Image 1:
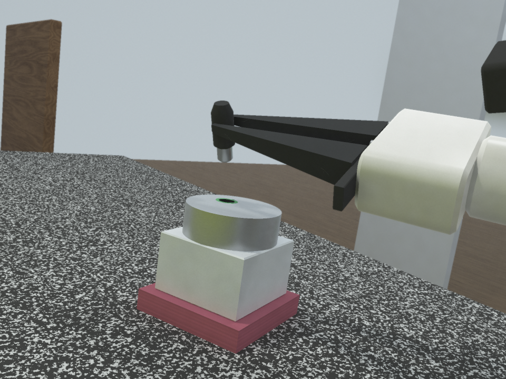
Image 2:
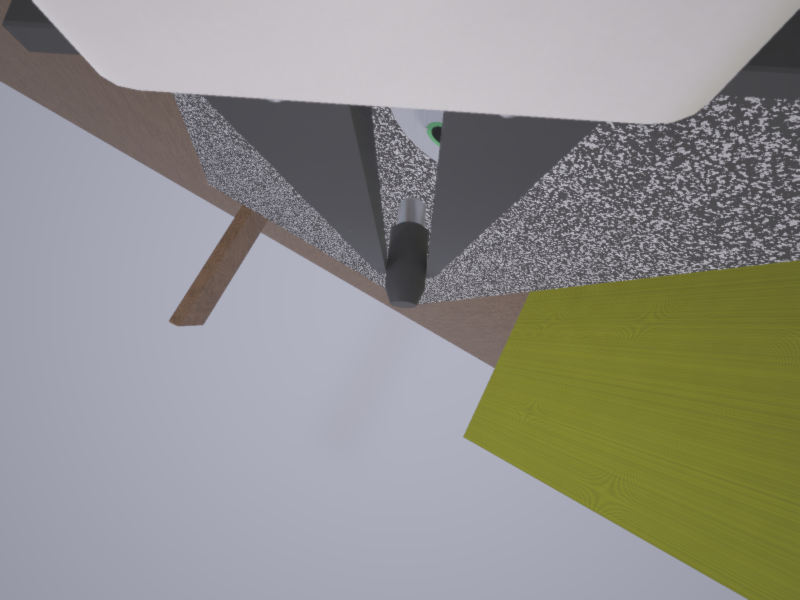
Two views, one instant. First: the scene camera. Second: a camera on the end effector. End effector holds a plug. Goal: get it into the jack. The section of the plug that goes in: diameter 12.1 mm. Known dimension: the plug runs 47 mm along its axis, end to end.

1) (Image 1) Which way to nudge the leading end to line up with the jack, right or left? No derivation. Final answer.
Right

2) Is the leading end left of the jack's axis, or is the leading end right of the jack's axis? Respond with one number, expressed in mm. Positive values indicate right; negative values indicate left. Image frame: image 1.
-5.2

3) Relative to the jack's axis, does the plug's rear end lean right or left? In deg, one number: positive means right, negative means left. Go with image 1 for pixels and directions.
-10

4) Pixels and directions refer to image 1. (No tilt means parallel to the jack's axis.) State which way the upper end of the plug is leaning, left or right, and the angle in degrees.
Left, 10 degrees

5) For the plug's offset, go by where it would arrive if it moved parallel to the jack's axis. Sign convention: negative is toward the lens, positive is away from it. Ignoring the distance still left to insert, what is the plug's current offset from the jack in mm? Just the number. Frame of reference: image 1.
2.6

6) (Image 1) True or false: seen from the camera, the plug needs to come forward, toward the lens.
True

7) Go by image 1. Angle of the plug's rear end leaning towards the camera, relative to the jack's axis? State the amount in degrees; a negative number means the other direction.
+20

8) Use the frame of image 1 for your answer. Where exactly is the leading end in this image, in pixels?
(225, 160)

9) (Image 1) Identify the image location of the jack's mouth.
(226, 200)

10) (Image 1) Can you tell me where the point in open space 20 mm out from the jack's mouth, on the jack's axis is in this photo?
(230, 176)

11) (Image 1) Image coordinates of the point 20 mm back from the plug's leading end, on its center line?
(223, 136)

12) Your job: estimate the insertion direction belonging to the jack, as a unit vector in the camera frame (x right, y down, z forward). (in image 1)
[-0.14, 0.97, 0.18]

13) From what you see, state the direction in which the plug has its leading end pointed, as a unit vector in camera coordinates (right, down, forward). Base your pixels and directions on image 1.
[0.03, 0.87, 0.50]

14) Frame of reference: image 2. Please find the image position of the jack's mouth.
(444, 136)

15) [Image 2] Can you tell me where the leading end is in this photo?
(413, 202)

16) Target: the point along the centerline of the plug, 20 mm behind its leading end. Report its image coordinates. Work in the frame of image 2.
(408, 244)

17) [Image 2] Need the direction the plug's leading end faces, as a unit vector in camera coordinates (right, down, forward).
[0.10, -0.96, 0.25]

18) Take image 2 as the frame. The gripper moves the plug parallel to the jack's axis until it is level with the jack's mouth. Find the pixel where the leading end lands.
(444, 144)

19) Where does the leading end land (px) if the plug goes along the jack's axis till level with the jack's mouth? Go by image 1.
(220, 199)

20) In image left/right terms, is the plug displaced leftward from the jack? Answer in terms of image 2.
No

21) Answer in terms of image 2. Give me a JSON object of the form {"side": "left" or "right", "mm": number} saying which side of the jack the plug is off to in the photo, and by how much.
{"side": "right", "mm": 1.8}
